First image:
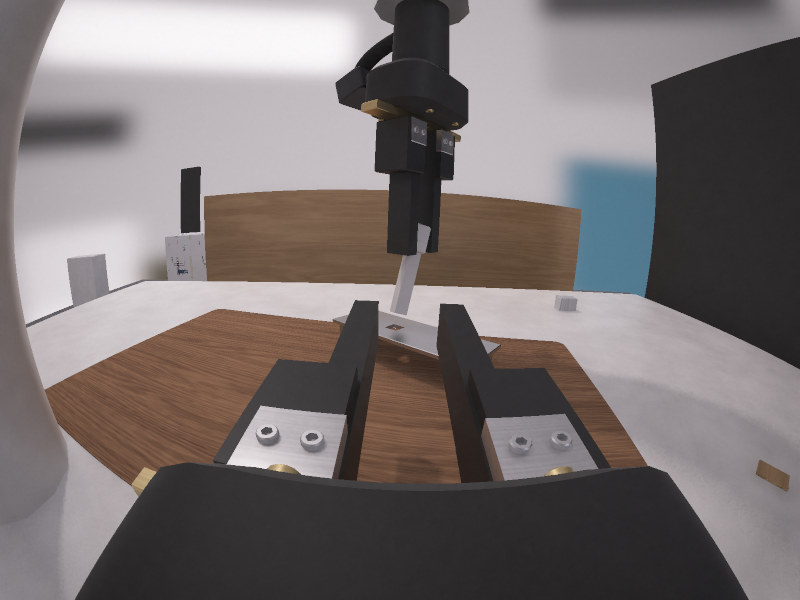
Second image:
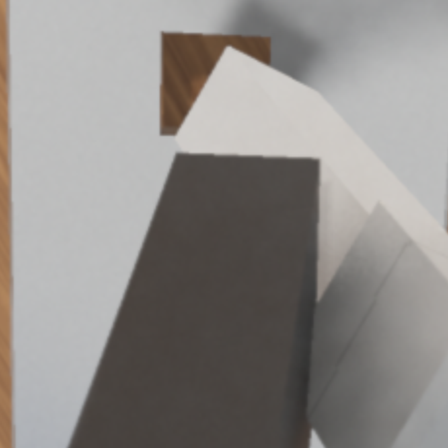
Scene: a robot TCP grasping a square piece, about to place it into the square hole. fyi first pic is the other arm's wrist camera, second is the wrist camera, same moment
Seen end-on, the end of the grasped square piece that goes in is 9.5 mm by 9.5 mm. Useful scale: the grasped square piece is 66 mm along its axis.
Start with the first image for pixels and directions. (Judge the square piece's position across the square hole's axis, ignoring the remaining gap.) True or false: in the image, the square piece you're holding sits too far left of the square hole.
False
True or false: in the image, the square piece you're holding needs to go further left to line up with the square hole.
True
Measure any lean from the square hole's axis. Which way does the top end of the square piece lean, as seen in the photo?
Right
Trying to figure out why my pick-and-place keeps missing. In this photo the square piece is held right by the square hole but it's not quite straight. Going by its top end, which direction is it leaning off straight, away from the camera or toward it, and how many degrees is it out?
Away from the camera, 14°
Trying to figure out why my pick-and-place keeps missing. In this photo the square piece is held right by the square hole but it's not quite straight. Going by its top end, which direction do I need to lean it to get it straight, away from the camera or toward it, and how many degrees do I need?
Toward the camera, 14°
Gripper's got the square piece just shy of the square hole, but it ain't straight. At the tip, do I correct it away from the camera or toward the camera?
Away
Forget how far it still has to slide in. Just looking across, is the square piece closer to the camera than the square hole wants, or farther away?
farther away
